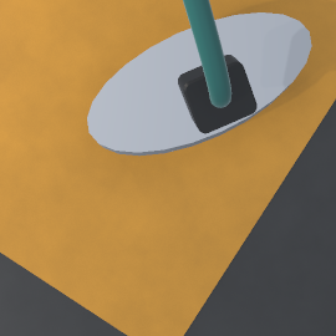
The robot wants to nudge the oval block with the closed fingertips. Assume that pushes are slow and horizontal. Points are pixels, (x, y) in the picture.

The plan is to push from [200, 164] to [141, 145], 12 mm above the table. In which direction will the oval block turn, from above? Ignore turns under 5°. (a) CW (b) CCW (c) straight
a
